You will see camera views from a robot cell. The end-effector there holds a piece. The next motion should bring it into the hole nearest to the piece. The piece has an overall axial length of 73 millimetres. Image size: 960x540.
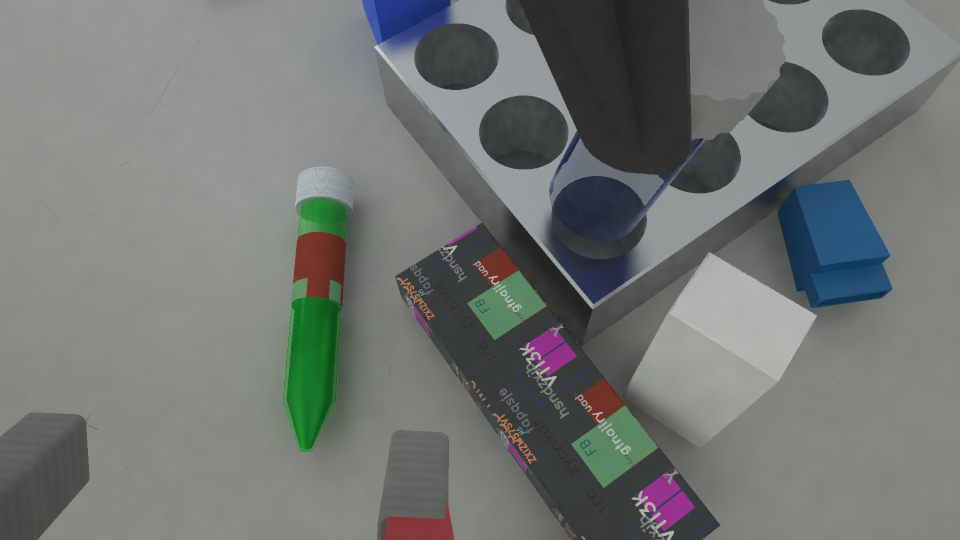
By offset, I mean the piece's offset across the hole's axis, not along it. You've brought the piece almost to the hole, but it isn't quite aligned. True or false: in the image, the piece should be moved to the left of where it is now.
False
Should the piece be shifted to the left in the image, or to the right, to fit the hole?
It should be shifted to the right.
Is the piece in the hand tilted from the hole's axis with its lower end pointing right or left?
left
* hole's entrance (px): [598, 216]
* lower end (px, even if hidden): [594, 199]
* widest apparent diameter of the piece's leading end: 87 px
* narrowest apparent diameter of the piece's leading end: 71 px
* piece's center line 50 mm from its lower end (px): [662, 96]
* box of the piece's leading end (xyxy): [553, 162, 635, 238]
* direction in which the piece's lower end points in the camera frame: [-0.18, 0.40, 0.90]
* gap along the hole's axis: 8.8 mm
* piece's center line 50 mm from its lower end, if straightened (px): [619, 91]
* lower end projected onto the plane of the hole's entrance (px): [591, 214]
